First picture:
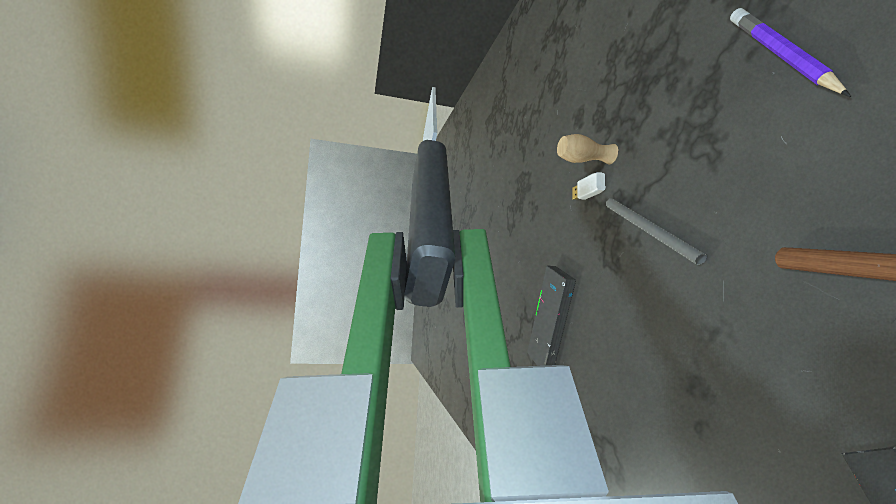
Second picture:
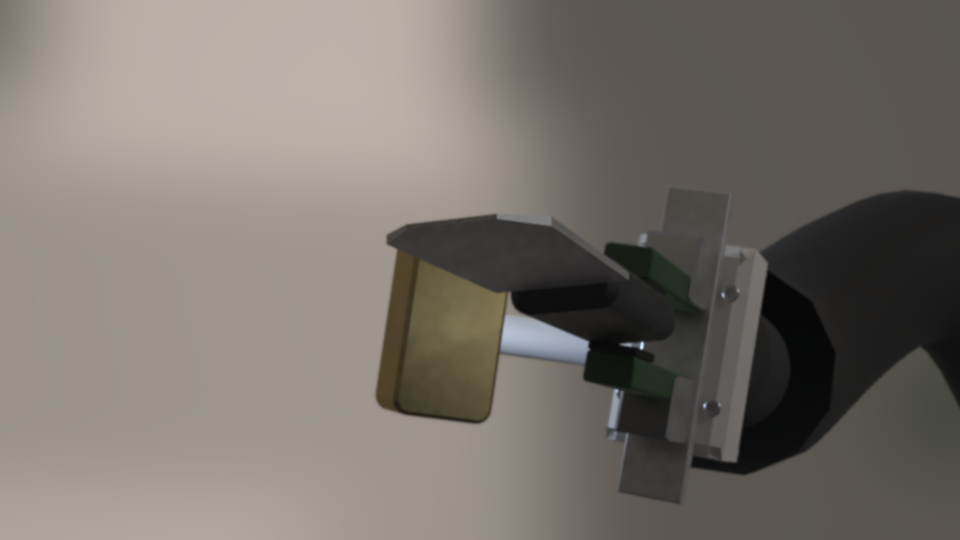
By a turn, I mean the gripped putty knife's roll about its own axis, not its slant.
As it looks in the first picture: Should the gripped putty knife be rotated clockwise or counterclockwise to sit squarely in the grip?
counterclockwise
